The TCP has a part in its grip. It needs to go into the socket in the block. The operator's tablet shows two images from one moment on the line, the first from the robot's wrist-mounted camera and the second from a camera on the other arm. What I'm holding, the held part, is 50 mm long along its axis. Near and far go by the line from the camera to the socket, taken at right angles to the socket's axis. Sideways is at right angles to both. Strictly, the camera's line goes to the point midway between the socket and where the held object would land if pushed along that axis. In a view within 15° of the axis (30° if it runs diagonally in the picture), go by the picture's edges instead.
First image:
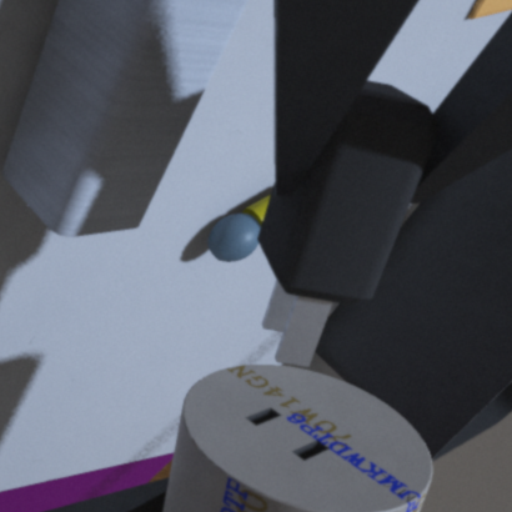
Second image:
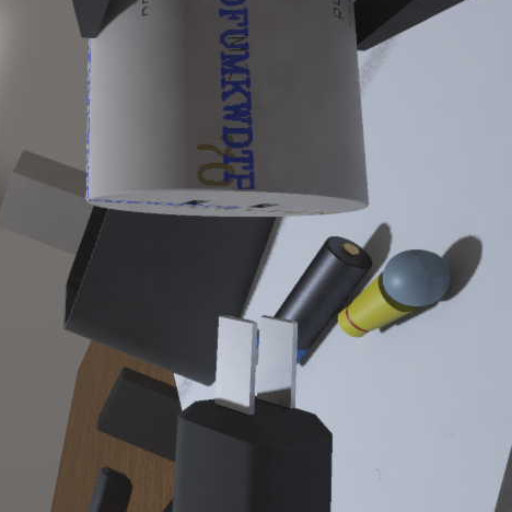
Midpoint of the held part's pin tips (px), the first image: (283, 346)
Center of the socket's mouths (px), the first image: (286, 432)
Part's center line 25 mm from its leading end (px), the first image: (324, 228)
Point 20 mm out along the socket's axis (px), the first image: (308, 349)
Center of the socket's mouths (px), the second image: (230, 204)
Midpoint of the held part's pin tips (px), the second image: (259, 317)
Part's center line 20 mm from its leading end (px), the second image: (254, 438)
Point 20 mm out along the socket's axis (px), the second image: (233, 314)
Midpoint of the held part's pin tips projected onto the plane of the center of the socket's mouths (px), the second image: (254, 203)
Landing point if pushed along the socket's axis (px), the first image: (263, 429)
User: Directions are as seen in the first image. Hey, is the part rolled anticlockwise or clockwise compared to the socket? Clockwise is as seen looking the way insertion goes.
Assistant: Clockwise
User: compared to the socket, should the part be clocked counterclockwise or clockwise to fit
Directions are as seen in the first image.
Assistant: counterclockwise
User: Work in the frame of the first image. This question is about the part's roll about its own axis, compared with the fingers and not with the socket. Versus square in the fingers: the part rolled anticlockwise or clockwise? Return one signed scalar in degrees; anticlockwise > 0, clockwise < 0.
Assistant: 0
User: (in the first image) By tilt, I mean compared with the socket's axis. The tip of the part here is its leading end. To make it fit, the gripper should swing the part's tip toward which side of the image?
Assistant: Right
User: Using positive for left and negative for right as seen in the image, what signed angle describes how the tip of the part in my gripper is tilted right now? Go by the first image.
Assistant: 5°
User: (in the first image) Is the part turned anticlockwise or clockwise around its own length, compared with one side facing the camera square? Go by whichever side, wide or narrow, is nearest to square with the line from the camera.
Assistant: Anticlockwise
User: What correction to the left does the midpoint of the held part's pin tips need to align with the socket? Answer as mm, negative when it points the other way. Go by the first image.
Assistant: -5
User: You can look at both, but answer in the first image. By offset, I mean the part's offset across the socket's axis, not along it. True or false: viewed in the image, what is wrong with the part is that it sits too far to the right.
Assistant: False
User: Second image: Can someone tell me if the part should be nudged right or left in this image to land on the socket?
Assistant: It should be nudged left.
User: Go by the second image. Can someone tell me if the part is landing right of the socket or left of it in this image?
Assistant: It's landing right of it.
